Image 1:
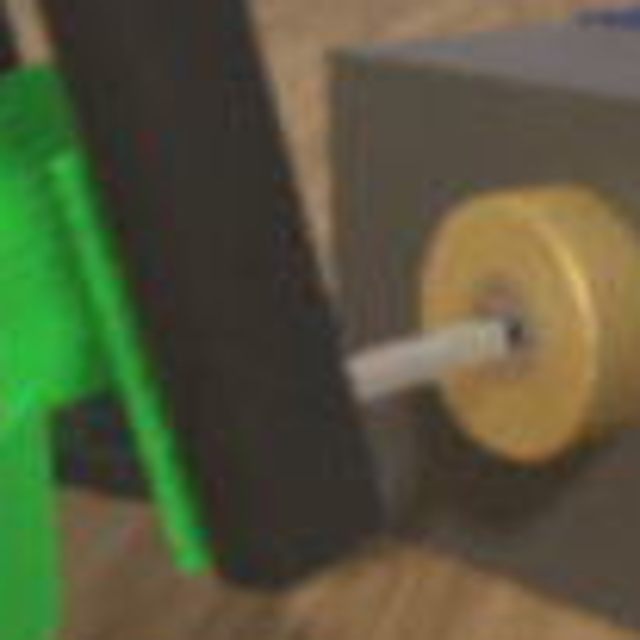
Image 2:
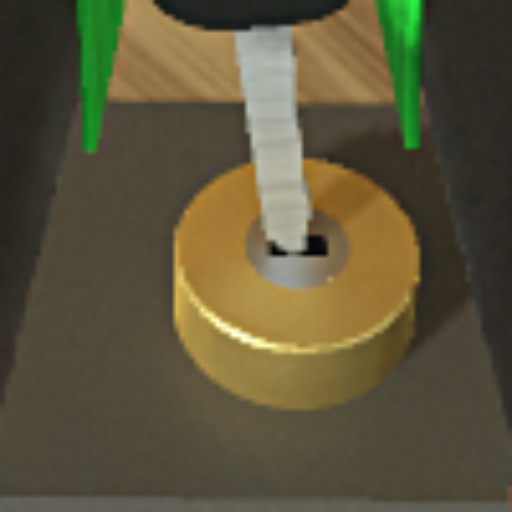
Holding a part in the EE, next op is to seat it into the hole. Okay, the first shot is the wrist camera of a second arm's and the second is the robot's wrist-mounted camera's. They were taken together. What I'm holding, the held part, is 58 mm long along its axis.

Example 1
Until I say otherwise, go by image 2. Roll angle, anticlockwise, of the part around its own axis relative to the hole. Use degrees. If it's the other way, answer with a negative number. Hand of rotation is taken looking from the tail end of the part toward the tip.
0

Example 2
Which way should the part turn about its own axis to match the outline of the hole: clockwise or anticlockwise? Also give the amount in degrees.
0°

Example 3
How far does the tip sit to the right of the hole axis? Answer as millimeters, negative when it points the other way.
-0.2

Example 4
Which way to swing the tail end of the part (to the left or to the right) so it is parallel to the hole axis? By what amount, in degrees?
Right, 8°

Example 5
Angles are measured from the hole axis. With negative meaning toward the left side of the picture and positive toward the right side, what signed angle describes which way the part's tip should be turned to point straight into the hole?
-8°
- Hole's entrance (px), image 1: (502, 330)
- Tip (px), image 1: (500, 330)
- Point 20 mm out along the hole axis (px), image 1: (353, 363)
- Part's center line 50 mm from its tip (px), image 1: (139, 446)
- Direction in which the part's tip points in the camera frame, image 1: [0.64, -0.21, 0.74]
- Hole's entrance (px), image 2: (297, 245)
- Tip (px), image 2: (296, 244)
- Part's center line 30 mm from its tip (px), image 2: (267, 46)
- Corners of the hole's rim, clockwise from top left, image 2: (267, 235), (326, 236), (327, 256), (268, 255)
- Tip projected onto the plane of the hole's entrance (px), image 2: (295, 245)
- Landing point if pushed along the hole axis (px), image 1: (503, 330)

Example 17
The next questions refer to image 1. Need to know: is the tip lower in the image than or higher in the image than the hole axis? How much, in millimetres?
Lower, 0.1 mm
